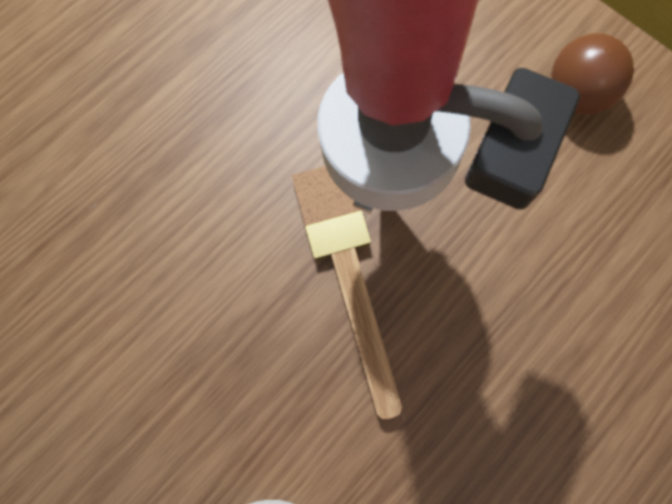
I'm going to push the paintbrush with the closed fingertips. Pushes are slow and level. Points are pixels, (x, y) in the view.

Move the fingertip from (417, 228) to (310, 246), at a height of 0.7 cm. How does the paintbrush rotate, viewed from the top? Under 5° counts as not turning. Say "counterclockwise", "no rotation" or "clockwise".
counterclockwise
